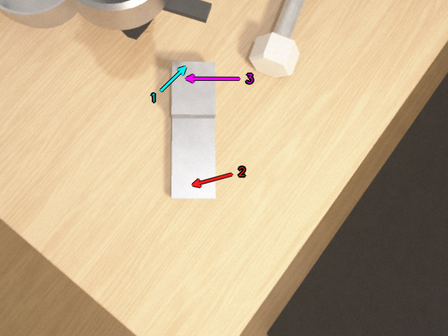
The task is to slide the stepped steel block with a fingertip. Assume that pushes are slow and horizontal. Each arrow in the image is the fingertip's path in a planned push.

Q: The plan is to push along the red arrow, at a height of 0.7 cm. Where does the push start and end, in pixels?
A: From (231, 174) to (193, 184)

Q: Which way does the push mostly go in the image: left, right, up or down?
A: left

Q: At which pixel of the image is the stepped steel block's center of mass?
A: (193, 119)

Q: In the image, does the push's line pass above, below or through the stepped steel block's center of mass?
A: Below it

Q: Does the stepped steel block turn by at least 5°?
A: Yes
